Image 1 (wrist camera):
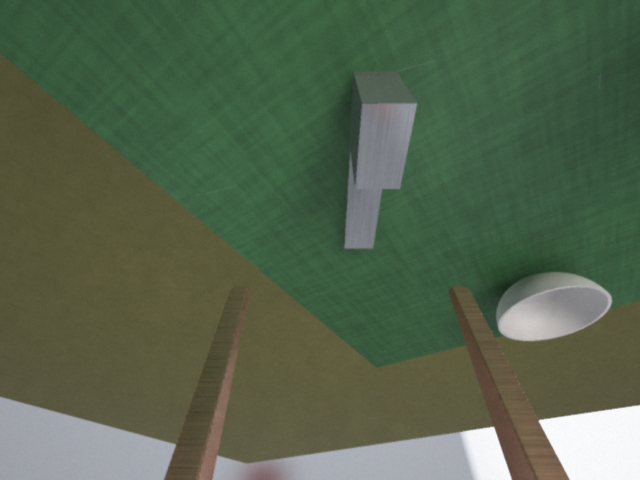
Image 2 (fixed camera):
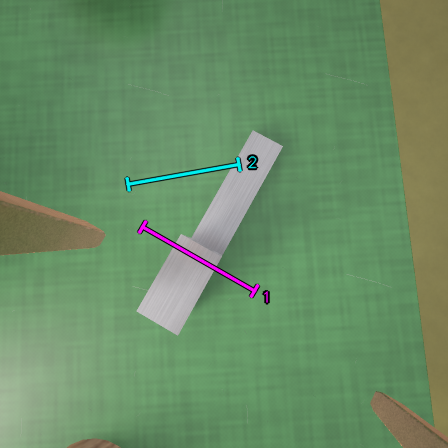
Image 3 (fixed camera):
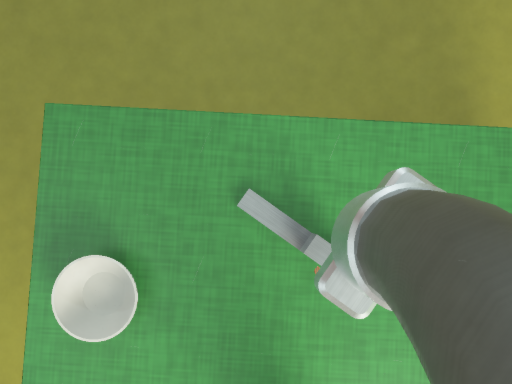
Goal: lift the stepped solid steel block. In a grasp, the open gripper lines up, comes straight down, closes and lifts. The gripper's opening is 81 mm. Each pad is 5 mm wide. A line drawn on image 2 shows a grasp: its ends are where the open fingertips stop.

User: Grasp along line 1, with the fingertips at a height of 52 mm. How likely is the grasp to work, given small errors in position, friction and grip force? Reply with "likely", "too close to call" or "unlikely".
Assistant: likely
